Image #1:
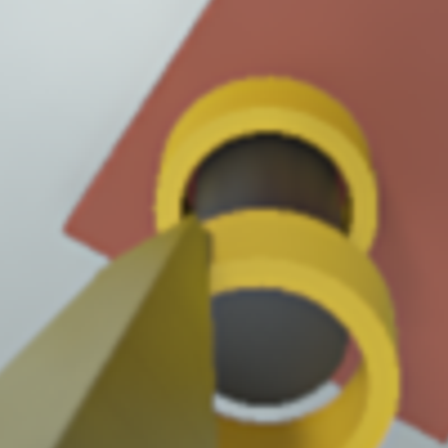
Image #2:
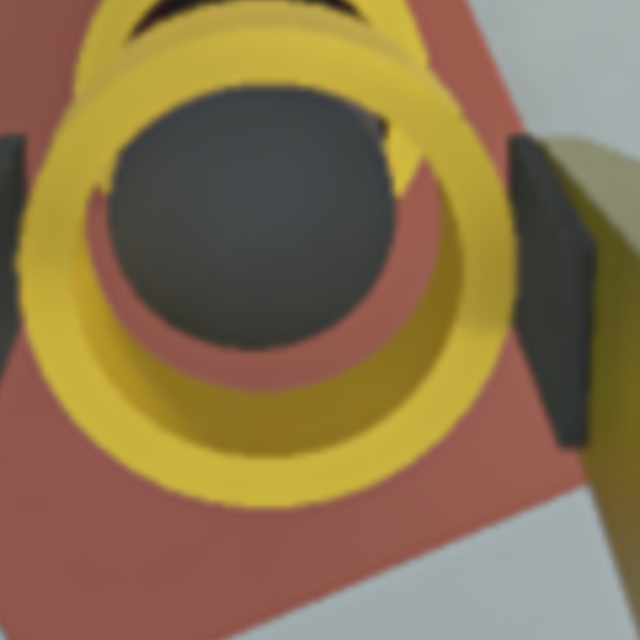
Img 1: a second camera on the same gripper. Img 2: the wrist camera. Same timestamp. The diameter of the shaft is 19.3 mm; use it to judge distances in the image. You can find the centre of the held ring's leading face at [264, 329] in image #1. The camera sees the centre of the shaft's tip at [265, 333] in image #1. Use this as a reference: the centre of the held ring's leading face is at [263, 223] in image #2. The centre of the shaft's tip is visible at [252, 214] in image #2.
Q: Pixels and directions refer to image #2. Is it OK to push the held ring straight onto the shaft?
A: Yes. It's lined up and straight, so guide it straight on.
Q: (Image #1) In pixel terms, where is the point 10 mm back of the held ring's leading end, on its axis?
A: [260, 374]
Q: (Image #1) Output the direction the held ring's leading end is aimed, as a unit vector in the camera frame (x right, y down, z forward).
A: [-0.01, -0.31, 0.95]
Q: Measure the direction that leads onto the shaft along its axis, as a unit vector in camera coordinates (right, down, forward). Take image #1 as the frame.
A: [-0.05, -0.31, 0.95]
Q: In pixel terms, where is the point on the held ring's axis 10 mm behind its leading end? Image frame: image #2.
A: [267, 264]
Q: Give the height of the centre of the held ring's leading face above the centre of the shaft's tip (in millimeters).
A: 0.7 mm
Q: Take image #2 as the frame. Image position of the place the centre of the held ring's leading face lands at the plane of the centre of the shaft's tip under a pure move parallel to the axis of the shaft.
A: [263, 220]
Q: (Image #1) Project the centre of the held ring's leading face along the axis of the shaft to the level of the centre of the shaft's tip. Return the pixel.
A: [264, 326]
